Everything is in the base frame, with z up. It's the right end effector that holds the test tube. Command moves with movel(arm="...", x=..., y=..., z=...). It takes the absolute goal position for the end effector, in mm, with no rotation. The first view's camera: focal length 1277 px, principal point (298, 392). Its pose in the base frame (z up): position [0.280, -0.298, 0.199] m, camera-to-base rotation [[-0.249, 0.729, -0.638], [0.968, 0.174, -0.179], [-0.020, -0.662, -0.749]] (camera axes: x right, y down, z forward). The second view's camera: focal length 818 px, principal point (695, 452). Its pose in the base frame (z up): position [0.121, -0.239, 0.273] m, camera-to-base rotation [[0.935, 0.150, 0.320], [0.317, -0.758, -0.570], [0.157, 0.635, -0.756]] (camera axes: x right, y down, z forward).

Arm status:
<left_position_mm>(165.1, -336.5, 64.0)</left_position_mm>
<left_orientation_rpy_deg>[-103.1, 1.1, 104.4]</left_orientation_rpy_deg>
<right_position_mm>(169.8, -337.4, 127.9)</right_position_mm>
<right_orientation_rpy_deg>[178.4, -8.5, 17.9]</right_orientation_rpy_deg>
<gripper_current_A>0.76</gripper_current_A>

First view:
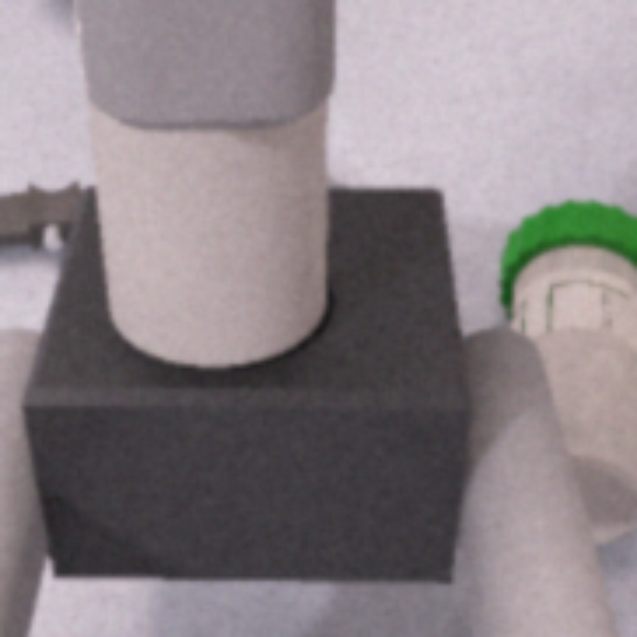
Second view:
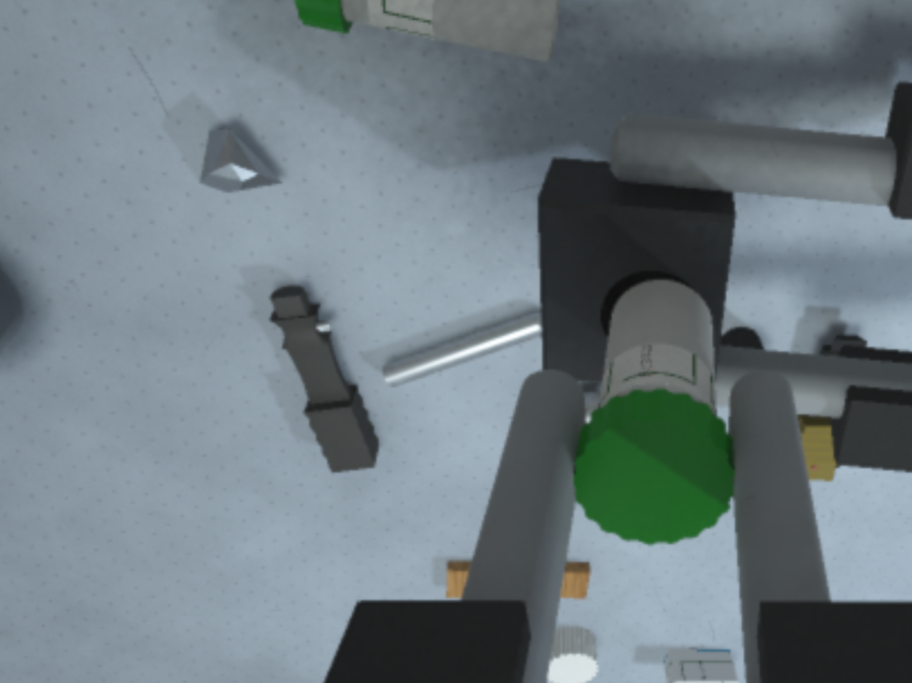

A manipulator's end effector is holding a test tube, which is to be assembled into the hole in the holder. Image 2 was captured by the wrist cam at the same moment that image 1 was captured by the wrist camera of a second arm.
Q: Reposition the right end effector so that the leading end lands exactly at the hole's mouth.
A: movel(arm="right", x=167.4, y=-337.2, z=126.4)
